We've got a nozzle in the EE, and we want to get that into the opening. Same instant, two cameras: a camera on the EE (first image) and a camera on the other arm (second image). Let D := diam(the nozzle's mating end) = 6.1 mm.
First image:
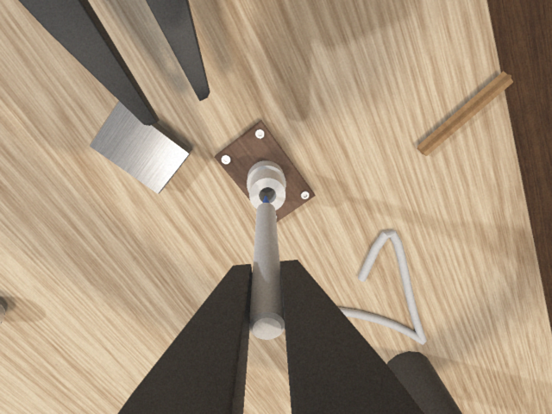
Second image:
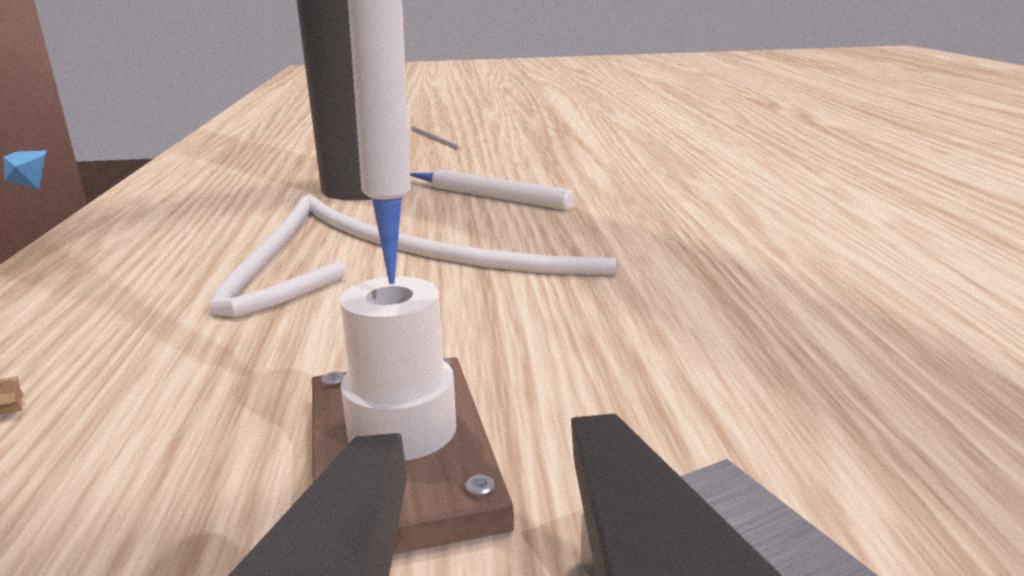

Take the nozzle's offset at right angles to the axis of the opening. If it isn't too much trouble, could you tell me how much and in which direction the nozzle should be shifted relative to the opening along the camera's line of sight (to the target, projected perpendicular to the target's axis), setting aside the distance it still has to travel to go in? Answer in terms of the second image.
1 mm away from the camera
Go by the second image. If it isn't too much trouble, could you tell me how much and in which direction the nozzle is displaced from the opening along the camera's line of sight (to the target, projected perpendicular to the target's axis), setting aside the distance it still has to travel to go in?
1 mm toward the camera
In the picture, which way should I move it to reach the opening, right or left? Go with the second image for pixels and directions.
left
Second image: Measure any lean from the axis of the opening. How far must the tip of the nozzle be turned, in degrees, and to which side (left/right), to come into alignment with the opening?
2 degrees, right
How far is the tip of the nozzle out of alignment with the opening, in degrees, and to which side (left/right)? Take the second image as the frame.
2 degrees, left
